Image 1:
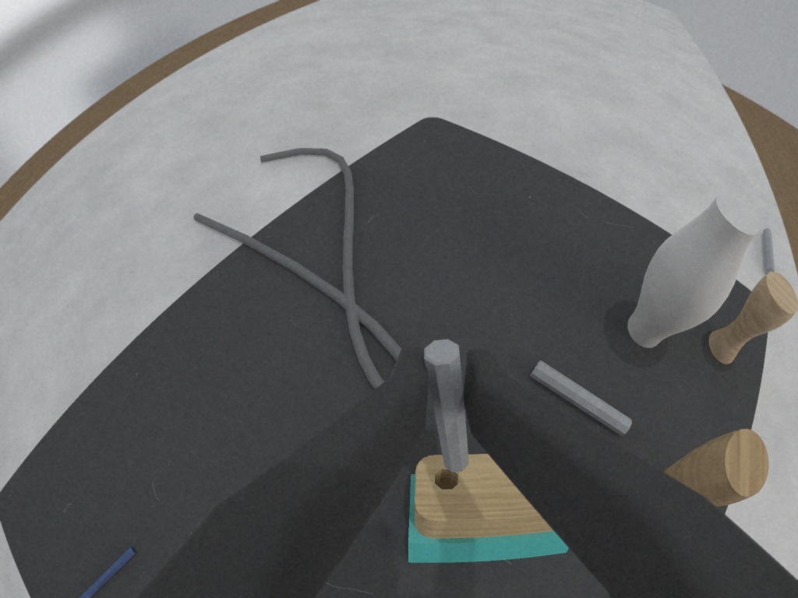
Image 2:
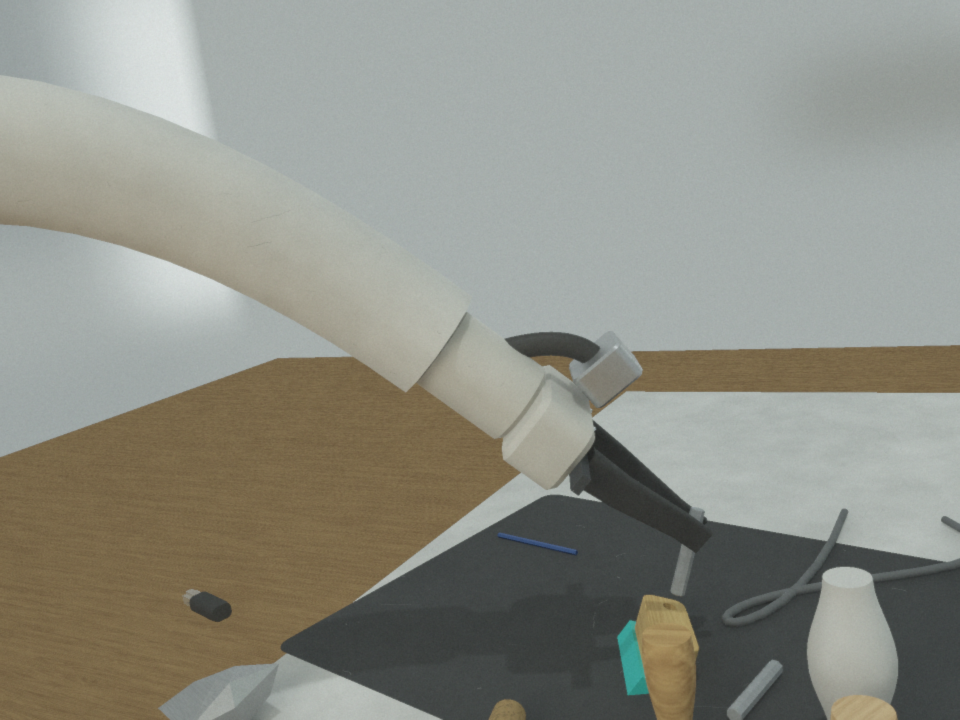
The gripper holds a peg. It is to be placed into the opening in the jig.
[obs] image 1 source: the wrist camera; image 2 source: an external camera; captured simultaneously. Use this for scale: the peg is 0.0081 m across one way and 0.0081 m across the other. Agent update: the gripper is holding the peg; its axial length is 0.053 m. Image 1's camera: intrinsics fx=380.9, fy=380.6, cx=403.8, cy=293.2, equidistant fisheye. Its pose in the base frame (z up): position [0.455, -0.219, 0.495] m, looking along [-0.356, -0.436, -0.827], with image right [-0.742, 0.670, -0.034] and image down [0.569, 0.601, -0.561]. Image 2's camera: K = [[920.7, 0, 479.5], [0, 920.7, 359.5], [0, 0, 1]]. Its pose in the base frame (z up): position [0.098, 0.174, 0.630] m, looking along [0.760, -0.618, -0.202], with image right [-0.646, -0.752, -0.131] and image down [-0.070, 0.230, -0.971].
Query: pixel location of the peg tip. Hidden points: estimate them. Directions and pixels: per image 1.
(456, 461)
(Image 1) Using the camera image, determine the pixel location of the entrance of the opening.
(446, 479)
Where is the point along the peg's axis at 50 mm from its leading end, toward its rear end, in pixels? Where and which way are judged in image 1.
(442, 360)
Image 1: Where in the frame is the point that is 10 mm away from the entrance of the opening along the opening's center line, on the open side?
(448, 466)
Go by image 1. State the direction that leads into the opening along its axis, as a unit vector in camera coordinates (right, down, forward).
[0.02, 0.81, 0.59]
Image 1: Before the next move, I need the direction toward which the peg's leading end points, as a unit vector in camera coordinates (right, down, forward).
[0.17, 0.80, 0.58]
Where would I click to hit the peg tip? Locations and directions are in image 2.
(677, 594)
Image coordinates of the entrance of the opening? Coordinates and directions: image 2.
(669, 606)
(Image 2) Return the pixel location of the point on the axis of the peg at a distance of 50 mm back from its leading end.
(696, 514)
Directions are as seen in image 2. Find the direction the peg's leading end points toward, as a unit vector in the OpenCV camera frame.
[-0.22, 0.97, 0.07]
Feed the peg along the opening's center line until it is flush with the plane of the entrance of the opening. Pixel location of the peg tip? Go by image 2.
(672, 609)
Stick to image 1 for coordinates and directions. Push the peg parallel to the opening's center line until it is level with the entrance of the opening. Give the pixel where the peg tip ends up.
(454, 475)
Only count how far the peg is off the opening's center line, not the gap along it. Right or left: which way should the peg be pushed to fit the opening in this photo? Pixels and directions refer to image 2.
It should be pushed to the left.
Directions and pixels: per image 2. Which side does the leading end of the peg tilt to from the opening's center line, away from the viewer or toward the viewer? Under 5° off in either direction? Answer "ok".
Toward
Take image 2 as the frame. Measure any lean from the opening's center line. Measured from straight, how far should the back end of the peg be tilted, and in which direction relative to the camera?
8°, toward the camera
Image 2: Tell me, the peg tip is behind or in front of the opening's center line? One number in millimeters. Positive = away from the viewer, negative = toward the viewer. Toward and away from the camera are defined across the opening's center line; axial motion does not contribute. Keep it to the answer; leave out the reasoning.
-2.2
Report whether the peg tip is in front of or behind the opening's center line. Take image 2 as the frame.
In front
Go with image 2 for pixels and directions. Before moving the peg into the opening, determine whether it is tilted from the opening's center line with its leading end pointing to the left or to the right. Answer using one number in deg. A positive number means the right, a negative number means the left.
2
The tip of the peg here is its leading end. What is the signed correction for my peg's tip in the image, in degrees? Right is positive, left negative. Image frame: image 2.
-2°
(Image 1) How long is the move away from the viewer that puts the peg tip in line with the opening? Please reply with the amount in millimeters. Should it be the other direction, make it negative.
-1.9
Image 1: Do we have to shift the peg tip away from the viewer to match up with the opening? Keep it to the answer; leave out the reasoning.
No
